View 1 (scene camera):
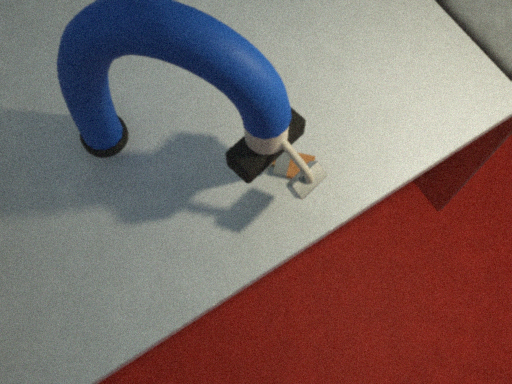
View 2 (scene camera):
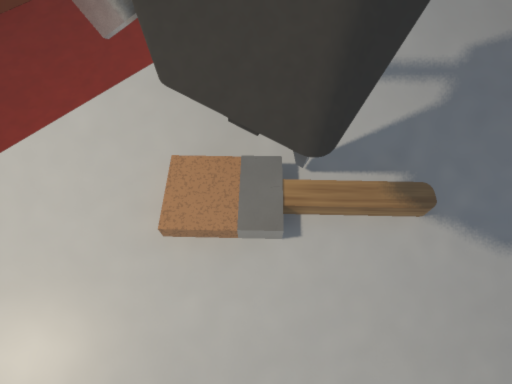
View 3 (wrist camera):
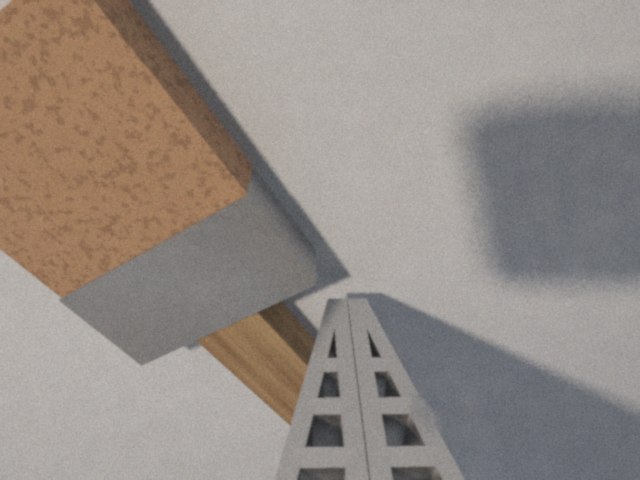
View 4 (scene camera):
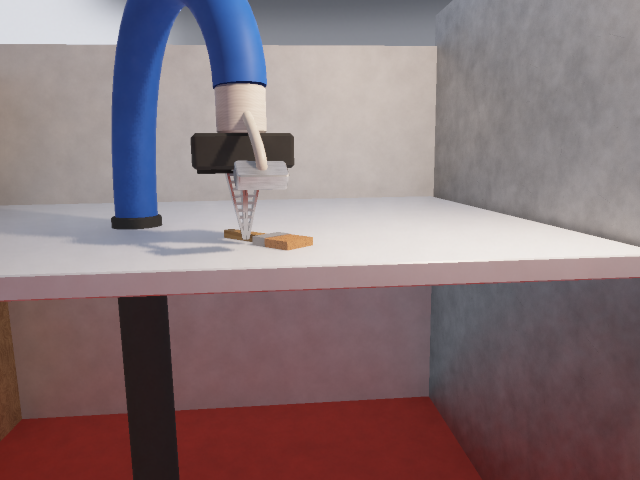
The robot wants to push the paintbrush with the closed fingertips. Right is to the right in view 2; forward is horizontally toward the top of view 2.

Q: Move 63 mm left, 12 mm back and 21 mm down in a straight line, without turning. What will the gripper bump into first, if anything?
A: The paintbrush
